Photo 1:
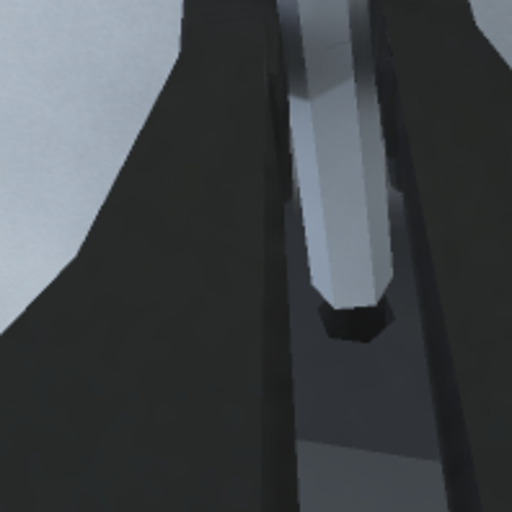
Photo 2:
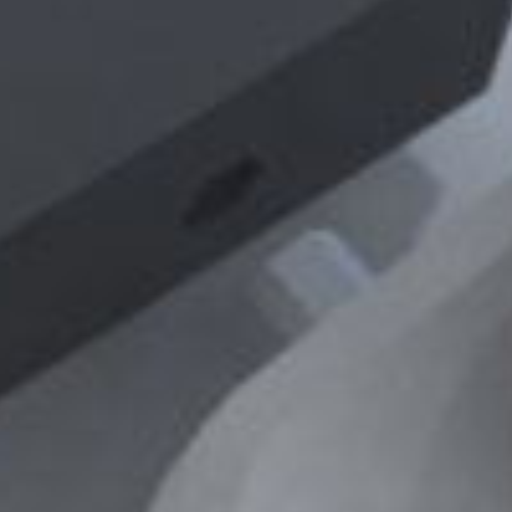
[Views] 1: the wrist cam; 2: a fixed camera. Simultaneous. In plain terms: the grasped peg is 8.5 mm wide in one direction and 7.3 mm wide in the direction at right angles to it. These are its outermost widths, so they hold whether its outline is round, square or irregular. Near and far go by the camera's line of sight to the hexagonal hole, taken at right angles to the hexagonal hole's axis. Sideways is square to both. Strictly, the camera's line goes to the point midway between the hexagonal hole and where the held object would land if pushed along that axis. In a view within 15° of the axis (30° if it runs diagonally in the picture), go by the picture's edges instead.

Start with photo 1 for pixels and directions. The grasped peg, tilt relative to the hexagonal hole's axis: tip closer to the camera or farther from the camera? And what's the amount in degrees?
farther, 0.1°
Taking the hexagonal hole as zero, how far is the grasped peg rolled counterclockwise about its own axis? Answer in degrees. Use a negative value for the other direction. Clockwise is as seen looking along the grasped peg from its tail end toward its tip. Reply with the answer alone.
16.6
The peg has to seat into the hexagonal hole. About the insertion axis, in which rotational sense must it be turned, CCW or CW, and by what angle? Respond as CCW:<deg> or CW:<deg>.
CW:16.6
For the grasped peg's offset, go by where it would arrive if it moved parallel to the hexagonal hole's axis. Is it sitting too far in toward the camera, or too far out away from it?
Too far in toward the camera
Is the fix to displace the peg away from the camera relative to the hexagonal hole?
Yes
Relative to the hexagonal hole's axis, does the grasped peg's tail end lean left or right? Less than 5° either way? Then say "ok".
ok
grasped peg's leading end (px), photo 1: (352, 280)
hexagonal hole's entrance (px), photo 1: (356, 313)
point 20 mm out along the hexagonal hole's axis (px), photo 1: (342, 186)
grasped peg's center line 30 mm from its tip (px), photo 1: (329, 67)
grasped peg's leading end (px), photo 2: (290, 262)
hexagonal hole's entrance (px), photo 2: (221, 193)
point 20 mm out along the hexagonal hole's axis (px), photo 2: (375, 368)
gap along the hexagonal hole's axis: 9.6 mm
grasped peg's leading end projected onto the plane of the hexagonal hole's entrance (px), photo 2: (217, 179)
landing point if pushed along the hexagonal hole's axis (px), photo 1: (358, 338)
